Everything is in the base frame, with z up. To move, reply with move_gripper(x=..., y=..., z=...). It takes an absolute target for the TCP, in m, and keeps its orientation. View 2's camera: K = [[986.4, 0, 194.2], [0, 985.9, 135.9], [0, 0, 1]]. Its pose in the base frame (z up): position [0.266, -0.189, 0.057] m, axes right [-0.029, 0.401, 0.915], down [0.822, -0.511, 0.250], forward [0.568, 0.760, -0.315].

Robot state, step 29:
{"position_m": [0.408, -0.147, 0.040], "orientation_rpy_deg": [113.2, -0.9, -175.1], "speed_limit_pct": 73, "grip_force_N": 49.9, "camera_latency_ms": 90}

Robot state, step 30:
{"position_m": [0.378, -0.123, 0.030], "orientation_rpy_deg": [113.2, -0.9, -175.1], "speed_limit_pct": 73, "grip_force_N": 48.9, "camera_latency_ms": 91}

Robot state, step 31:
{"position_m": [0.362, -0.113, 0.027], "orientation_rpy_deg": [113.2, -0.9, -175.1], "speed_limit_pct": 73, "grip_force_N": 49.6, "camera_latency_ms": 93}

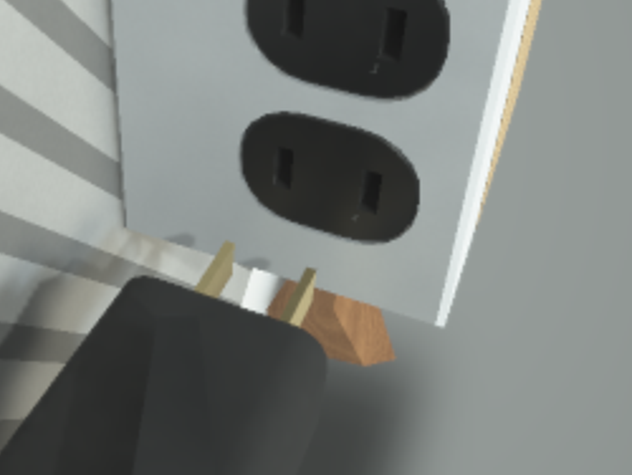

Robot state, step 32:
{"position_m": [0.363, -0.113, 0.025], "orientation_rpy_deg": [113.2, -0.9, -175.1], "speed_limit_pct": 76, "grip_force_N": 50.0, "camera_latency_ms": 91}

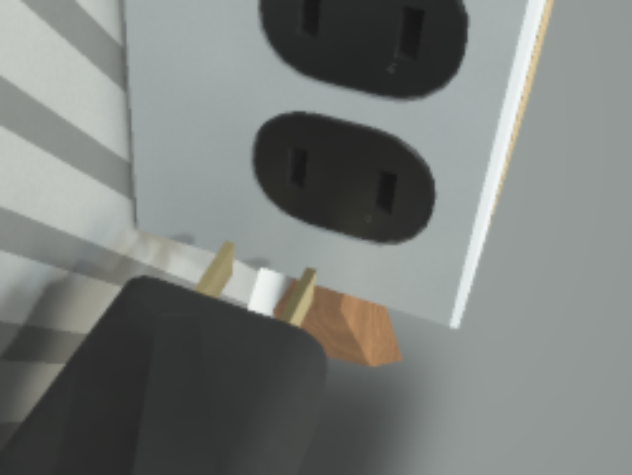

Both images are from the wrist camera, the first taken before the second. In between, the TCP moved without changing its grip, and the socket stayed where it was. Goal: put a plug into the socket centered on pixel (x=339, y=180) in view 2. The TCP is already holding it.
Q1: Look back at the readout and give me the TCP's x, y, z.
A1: [0.363, -0.113, 0.025]

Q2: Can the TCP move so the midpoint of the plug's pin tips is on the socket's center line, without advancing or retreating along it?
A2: move_gripper(x=0.347, y=-0.114, z=0.033)
